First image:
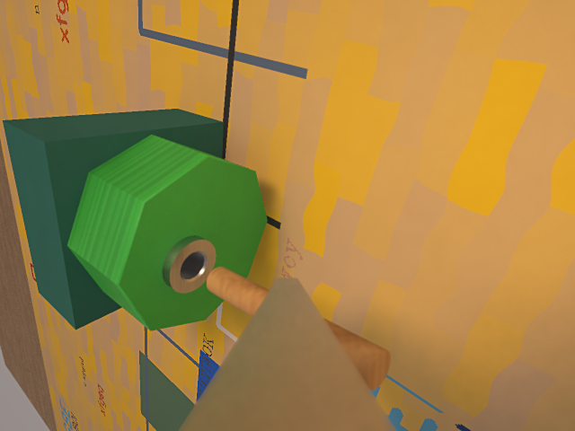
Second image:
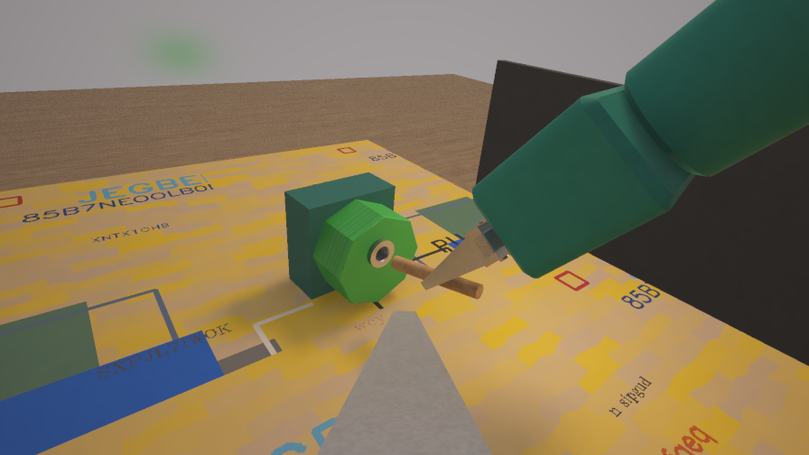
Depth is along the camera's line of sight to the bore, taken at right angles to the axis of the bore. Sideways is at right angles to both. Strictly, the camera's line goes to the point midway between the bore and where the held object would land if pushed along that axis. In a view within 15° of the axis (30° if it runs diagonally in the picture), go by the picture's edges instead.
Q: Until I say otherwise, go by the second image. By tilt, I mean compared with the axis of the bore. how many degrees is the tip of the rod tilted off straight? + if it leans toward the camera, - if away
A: +2°
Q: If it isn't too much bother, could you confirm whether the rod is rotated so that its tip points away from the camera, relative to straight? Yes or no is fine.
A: No
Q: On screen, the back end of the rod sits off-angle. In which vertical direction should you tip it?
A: Down
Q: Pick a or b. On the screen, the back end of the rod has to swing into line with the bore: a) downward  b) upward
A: a
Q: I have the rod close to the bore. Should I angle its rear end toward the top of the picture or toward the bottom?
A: Bottom
